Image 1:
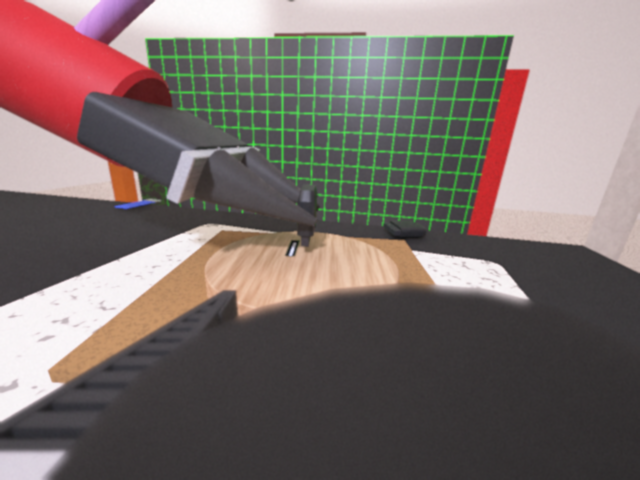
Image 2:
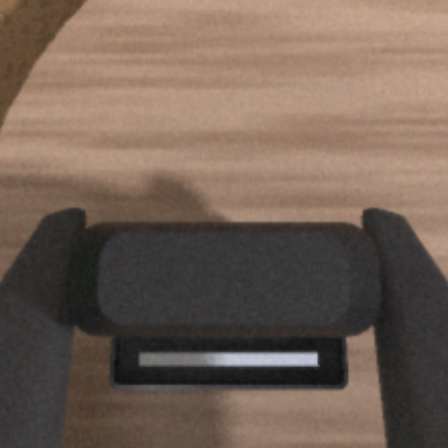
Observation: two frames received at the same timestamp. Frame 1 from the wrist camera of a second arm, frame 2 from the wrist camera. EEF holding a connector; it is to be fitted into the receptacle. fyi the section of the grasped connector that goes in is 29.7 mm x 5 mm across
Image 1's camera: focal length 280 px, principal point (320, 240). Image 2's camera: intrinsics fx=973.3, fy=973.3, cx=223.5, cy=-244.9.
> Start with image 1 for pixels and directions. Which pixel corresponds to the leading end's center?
(306, 239)
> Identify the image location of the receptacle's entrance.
(292, 247)
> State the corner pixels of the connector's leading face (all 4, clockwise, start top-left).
(305, 232), (311, 232), (308, 247), (300, 246)
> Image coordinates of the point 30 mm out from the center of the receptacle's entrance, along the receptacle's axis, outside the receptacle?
(293, 204)
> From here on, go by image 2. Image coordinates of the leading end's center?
(224, 279)
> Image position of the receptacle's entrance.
(228, 359)
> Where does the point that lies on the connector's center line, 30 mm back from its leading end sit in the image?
(224, 277)
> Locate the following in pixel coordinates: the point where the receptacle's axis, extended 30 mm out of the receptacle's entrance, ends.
(230, 378)
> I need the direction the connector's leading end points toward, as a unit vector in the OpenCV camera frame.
[0.00, 0.48, 0.88]
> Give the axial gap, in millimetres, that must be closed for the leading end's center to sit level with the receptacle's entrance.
6.5 mm
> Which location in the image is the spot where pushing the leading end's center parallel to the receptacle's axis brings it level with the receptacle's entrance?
(224, 280)
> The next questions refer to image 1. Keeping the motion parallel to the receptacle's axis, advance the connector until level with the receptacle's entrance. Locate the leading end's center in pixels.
(306, 248)
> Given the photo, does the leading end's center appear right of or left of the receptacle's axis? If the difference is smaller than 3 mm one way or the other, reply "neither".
Right
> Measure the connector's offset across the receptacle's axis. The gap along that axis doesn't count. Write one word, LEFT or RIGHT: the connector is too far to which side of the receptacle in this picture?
RIGHT
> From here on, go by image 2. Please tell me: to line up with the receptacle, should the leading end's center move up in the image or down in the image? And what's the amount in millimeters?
Down, 9.3 mm
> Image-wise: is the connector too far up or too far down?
Too far up
